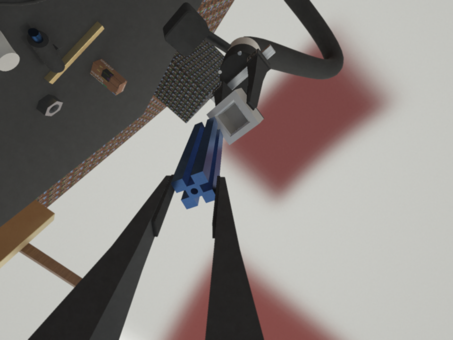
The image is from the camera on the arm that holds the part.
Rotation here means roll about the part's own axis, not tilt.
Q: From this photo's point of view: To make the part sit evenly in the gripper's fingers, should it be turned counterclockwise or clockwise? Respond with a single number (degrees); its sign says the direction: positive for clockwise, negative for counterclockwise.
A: +24
